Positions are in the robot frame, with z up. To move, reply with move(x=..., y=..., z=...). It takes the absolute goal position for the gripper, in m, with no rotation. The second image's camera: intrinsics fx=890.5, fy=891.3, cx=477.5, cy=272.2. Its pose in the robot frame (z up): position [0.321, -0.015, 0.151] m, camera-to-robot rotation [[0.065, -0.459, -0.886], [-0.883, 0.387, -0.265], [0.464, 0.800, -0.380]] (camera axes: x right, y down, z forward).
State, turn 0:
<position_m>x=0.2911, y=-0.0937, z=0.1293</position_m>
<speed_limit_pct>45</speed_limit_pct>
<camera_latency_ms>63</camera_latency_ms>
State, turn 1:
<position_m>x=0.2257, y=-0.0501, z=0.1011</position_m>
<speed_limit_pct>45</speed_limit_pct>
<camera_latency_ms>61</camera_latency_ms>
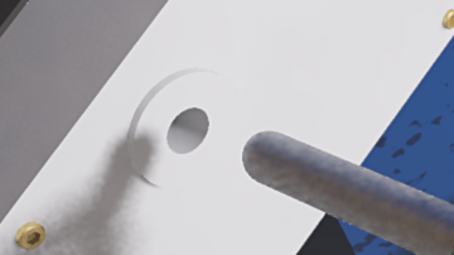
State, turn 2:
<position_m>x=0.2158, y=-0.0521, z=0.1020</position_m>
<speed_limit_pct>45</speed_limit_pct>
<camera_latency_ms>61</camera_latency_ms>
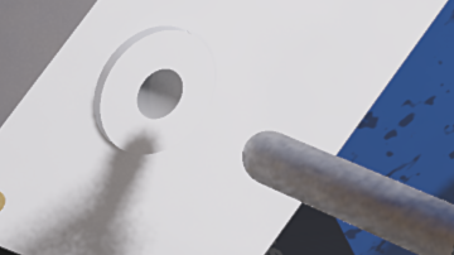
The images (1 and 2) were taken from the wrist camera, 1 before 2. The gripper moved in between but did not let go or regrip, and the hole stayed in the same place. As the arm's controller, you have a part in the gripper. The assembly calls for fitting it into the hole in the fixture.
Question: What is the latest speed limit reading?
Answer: 45%

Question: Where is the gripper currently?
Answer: x=0.2158, y=-0.0521, z=0.1020

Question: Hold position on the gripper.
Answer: move(x=0.2158, y=-0.0521, z=0.1020)
